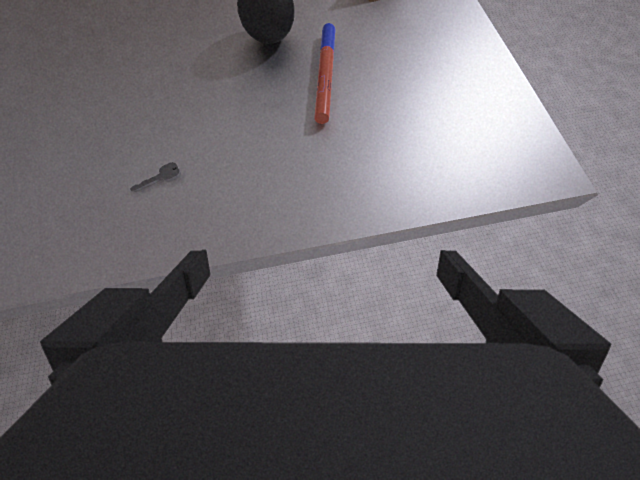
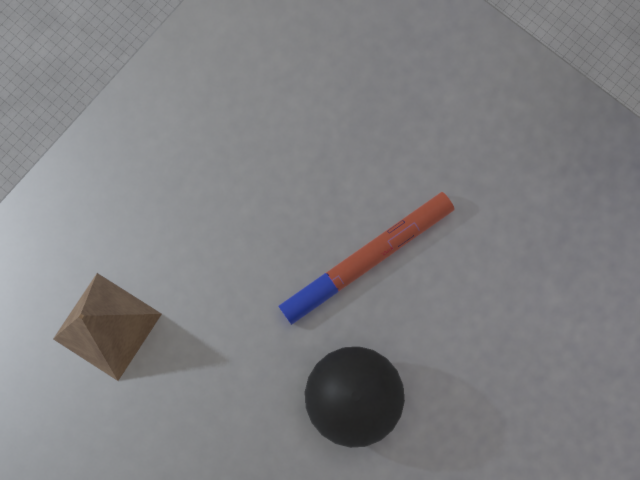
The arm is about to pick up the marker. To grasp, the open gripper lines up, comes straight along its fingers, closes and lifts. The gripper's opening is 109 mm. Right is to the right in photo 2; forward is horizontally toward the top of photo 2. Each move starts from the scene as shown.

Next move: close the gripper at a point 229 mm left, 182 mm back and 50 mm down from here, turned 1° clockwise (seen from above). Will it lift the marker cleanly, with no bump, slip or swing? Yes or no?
No

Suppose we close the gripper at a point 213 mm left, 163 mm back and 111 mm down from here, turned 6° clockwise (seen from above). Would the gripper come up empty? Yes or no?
No

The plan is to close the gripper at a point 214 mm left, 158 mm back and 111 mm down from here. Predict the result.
It's held firmly, and lifts cleanly.

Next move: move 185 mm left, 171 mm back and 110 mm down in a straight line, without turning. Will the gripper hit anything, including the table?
No.

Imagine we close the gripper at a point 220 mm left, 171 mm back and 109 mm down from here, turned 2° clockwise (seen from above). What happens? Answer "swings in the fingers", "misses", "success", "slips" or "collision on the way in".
success

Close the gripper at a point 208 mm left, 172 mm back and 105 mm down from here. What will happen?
It slips out of the fingers as they lift.

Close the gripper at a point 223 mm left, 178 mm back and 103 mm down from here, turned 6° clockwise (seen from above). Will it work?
No

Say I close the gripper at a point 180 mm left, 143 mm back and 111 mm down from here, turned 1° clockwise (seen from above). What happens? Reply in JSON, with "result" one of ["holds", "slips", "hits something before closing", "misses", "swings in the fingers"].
{"result": "holds"}
